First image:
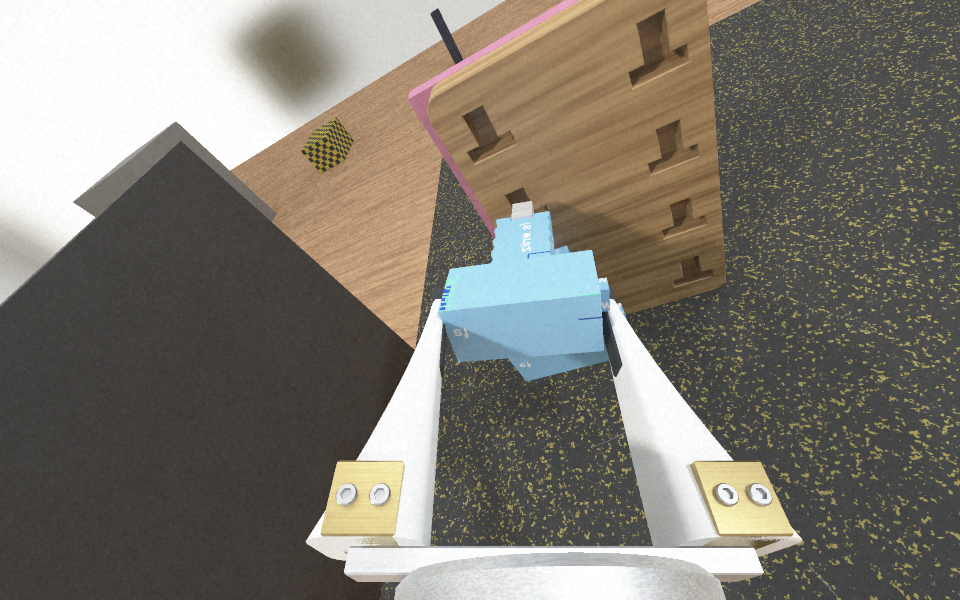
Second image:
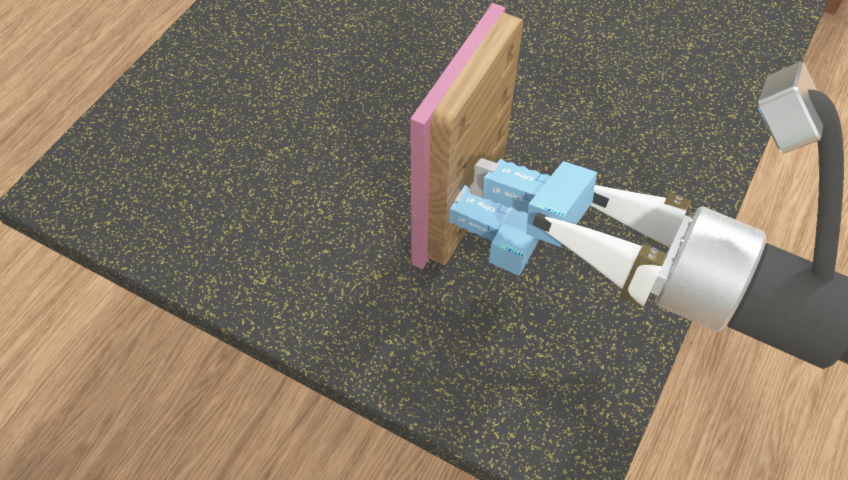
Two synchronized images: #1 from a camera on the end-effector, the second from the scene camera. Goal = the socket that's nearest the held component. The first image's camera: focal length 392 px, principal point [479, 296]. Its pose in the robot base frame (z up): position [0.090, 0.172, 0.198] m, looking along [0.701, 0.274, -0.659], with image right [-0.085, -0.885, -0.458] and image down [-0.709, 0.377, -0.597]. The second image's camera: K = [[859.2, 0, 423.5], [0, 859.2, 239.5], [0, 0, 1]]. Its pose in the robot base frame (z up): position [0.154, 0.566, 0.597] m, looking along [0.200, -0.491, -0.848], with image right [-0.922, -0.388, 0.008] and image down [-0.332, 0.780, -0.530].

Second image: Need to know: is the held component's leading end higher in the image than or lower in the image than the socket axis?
higher
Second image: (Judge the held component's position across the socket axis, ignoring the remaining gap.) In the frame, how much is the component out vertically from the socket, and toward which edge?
1.9 mm, toward the top edge
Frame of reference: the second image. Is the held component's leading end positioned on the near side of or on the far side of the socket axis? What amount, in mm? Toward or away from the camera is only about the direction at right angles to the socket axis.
near side, 0.3 mm
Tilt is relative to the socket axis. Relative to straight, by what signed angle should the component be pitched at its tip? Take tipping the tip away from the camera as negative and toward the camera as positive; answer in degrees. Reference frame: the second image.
+9°
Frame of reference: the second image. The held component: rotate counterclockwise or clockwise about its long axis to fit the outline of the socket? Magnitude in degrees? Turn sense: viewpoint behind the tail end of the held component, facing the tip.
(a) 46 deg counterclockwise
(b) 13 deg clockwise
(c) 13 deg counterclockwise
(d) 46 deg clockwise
c
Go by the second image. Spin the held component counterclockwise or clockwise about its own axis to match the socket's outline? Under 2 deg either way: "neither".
counterclockwise
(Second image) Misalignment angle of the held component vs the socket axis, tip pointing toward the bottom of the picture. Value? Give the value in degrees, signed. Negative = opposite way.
4
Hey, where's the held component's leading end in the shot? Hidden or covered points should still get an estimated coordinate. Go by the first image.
[525, 220]
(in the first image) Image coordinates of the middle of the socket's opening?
[522, 208]
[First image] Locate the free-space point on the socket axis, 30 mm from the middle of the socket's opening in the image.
[527, 242]
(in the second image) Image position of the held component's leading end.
[477, 173]
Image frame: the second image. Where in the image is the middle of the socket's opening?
[459, 168]
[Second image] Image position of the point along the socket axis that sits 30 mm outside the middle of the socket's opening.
[495, 183]
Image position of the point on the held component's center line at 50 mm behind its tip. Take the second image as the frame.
[537, 194]
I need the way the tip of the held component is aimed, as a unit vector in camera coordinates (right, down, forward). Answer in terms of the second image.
[-0.85, -0.34, 0.40]
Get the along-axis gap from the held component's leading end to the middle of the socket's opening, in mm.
14.2 mm
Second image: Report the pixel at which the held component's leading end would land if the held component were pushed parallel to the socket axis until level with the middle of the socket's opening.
[460, 166]
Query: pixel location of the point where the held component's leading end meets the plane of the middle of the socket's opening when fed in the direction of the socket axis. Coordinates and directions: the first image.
[523, 205]
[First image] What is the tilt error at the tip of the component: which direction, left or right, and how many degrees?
Right, 5°
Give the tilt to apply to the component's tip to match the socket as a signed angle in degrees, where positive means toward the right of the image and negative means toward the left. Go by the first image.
-5°
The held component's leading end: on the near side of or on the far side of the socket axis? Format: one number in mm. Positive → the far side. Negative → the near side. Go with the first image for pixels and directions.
-1.7
